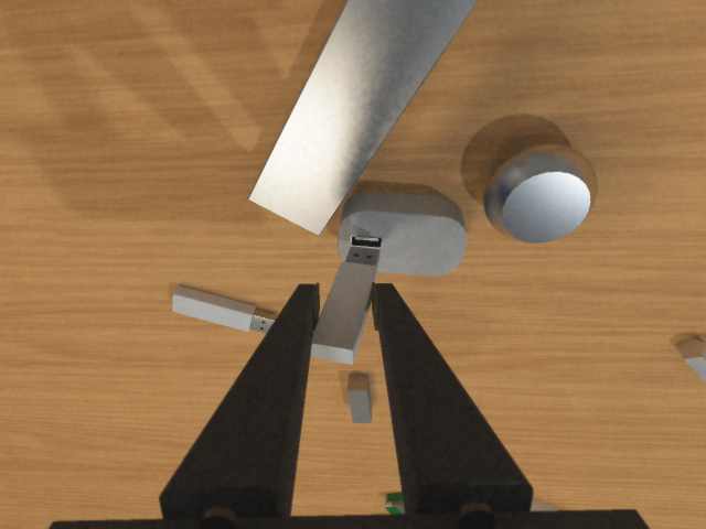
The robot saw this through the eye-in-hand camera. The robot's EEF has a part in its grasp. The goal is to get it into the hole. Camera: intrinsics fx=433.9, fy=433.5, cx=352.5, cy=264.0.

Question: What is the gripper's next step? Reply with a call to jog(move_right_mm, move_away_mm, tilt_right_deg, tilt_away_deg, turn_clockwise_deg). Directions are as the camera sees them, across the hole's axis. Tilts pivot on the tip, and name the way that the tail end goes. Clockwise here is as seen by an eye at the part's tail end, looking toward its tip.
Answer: jog(0.0, 0.0, 8, 0, 2)
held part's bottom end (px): (365, 252)
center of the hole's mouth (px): (366, 241)
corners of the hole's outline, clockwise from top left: (351, 235), (381, 238), (380, 247), (351, 245)
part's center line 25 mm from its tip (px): (351, 293)
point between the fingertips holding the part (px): (345, 295)
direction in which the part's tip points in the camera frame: [0.22, -0.61, 0.76]
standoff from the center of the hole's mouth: 0.70 cm
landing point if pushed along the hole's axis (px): (366, 241)
